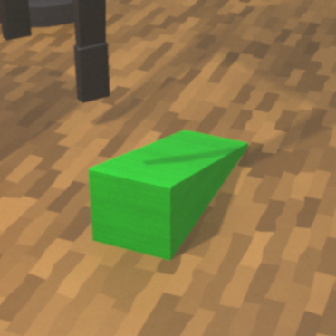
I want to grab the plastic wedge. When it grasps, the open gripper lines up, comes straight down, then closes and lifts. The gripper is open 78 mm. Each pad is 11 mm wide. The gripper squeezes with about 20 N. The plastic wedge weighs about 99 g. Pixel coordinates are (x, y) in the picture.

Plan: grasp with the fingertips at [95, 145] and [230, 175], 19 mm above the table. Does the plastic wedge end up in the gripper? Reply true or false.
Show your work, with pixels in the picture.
Way in: clear.
The fingers overlap it by 6 mm from their tips.
Width at the pads: 41 mm
Once gripped, the pads press on it head-on.
Weight: about 99 g
Center of mass: [165, 183], 12 mm horizontally from the middle of where it's gripped
The pads can hold that.
Answer: true
